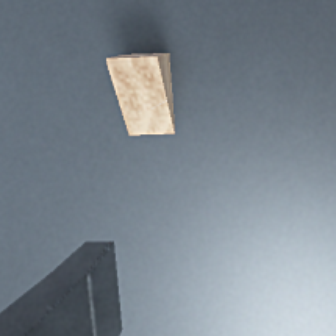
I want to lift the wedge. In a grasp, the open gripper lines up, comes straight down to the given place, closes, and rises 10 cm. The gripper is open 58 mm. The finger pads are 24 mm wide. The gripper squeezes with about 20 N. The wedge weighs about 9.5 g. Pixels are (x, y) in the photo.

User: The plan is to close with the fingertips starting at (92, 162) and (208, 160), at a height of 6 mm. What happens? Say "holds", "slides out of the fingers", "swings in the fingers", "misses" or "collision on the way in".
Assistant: misses
